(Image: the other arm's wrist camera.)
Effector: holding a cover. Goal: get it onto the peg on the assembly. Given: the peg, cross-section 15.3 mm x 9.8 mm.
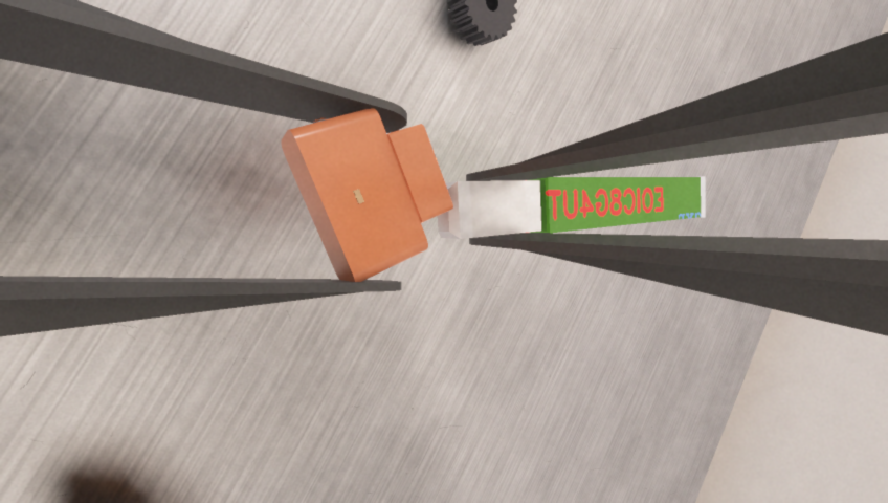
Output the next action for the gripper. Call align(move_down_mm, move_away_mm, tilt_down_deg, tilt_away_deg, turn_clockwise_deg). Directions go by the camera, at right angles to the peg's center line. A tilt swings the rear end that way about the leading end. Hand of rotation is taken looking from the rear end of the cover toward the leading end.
align(10.5, -0.4, -18, 0, 4)
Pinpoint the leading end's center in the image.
x=424, y=172
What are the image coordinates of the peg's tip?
x=442, y=211
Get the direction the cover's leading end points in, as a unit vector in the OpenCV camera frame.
[0.79, -0.39, 0.47]
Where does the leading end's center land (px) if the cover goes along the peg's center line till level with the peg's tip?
x=440, y=172
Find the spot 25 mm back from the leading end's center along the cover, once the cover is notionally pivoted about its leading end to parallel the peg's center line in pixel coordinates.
x=330, y=171
